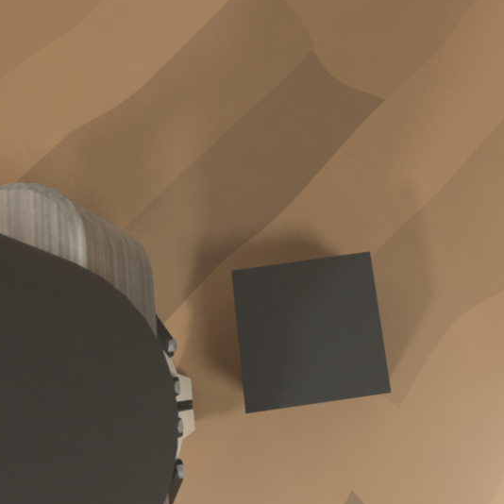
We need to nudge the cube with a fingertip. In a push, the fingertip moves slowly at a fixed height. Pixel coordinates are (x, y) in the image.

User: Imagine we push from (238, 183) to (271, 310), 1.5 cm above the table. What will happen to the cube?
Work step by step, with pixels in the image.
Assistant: In the image, it goes mostly down.
The center of mass is at (315, 335).
The push's line passes left of the center of mass.
Pushing down, left of the center of mass, turns it counterclockwise.
Answer: It slides, and turns counterclockwise by about 45° (seen from above).
